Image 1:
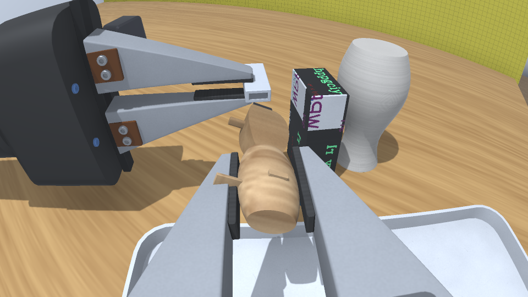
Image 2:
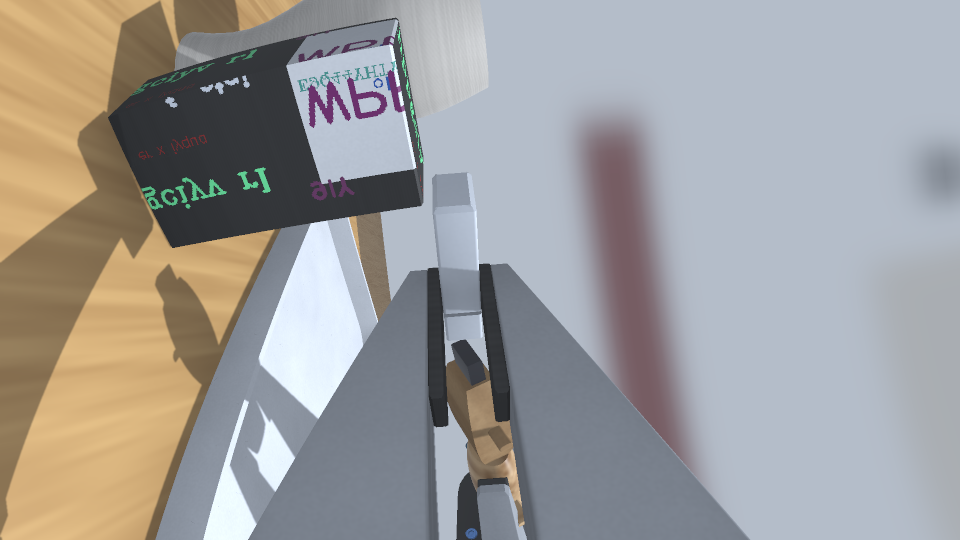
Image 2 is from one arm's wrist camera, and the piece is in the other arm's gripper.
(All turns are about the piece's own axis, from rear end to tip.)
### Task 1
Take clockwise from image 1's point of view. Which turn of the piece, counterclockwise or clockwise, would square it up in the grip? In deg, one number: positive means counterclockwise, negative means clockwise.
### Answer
27
